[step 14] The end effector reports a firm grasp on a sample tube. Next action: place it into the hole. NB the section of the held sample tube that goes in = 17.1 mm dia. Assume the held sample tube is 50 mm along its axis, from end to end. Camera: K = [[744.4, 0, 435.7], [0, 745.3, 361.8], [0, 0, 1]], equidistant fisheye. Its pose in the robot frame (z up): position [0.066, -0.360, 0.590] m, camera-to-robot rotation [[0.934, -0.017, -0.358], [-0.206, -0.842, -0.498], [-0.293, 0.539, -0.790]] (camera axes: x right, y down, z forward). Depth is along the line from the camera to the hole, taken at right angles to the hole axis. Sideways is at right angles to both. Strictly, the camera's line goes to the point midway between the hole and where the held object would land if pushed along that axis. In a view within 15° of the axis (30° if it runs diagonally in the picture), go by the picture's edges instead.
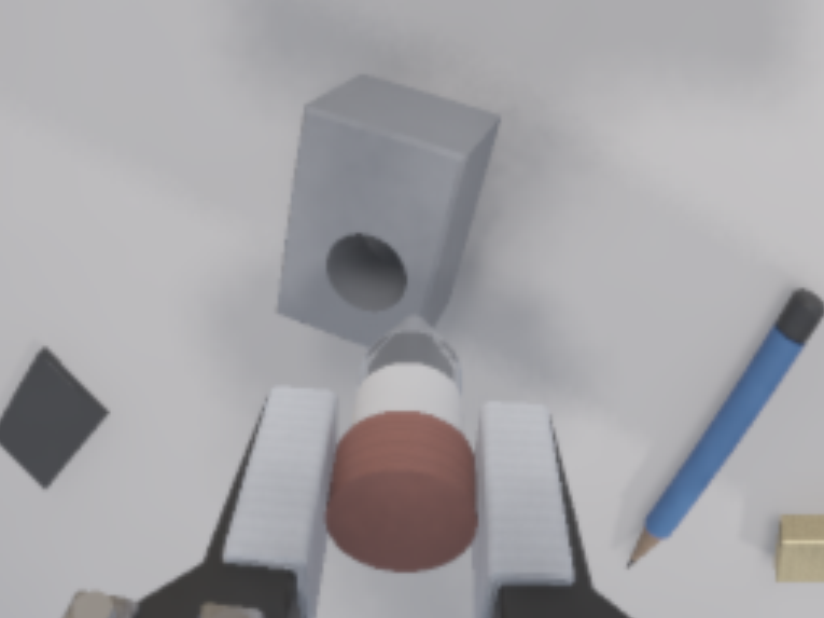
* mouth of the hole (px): (365, 273)
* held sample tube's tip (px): (414, 325)
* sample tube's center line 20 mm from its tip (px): (409, 390)
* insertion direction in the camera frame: [0.29, -0.54, 0.79]
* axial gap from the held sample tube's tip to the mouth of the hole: 18.4 mm
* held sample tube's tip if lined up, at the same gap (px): (330, 315)
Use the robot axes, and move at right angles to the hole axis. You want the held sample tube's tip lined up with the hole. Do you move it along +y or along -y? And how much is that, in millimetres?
2.8 mm +y
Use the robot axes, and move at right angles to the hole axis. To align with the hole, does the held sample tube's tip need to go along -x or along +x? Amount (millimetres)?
16.9 mm -x
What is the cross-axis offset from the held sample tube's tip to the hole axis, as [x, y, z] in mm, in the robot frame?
[-16.9, 2.8, 0.0]
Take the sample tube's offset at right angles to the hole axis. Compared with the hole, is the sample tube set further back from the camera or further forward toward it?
Further forward
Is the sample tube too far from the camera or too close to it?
Too close to the camera, by 10.0 mm.
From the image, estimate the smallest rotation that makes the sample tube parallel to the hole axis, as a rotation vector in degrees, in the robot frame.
[-5, -16, 0]
